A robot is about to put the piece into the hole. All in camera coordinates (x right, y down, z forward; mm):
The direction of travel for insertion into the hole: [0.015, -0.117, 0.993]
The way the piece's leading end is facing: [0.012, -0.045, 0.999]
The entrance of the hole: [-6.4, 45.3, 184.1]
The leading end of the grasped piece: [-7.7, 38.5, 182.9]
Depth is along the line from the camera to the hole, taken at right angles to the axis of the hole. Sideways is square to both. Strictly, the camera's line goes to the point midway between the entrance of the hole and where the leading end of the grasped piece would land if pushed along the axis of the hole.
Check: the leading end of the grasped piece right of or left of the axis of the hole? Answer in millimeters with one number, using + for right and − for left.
-2

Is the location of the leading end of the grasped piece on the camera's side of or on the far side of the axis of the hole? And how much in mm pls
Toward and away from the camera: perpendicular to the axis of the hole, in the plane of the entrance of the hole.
camera's side, 7 mm

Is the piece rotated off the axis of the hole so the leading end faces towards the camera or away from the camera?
away
